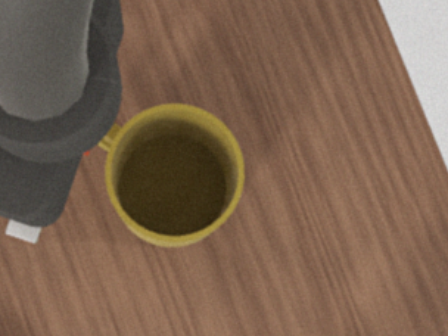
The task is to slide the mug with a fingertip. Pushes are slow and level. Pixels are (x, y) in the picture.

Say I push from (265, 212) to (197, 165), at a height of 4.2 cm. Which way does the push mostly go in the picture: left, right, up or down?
left

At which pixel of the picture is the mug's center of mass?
(165, 177)

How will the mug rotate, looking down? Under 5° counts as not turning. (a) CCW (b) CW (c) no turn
a
